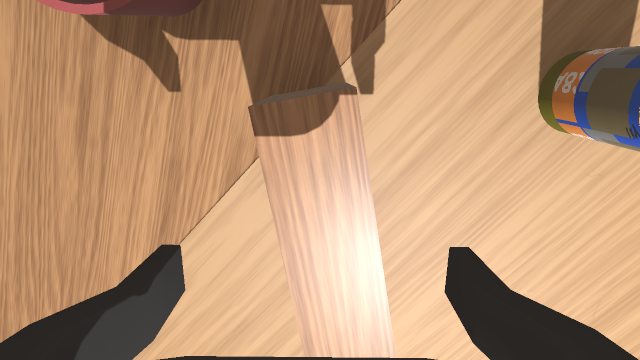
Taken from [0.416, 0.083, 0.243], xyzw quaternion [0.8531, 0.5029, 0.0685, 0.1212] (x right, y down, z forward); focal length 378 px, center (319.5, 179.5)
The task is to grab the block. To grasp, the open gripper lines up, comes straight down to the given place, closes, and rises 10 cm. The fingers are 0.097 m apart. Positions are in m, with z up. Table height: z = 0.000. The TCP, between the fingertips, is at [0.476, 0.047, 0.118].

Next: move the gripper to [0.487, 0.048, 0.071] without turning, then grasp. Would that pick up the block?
Yes.
